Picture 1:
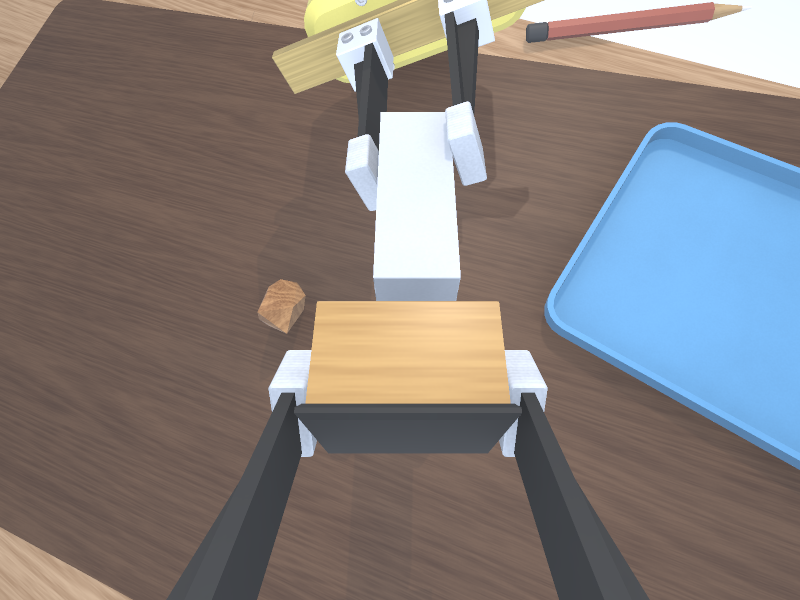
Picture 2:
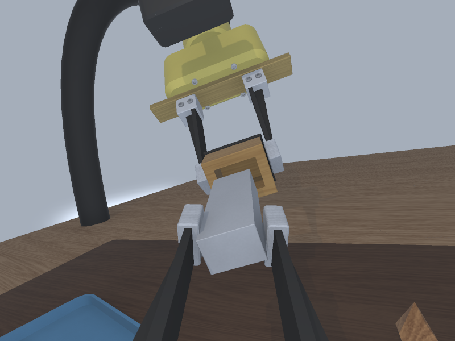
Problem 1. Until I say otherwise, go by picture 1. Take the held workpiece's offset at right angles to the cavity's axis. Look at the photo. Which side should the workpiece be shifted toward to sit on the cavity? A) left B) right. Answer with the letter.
A
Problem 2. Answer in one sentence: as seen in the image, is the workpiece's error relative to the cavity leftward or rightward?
Its error is rightward.
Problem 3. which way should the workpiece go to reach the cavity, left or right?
left
